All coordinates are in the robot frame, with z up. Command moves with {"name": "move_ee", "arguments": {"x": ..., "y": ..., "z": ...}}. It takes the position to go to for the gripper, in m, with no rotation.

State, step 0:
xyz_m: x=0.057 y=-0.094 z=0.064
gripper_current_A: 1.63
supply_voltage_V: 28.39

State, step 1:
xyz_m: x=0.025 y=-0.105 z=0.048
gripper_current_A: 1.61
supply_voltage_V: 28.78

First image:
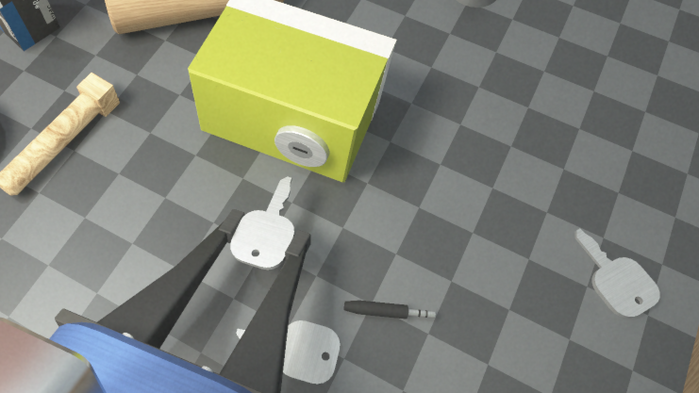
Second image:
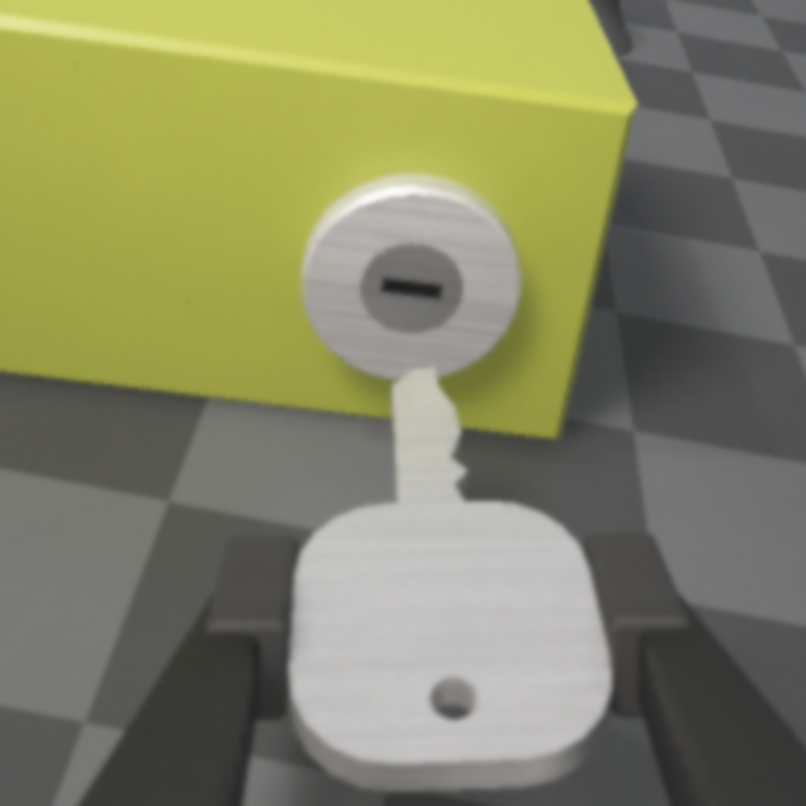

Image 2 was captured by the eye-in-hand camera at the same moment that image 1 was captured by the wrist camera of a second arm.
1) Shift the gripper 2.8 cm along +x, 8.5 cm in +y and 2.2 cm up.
{"name": "move_ee", "arguments": {"x": 0.053, "y": -0.020, "z": 0.070}}
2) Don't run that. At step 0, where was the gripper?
x=0.057 y=-0.094 z=0.064
